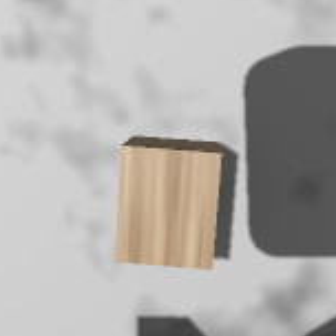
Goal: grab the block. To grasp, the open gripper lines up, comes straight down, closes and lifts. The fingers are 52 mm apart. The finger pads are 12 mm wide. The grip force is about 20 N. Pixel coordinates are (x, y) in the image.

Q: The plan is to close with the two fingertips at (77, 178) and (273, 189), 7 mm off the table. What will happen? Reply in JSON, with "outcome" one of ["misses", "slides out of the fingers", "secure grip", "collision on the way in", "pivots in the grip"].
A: {"outcome": "secure grip"}
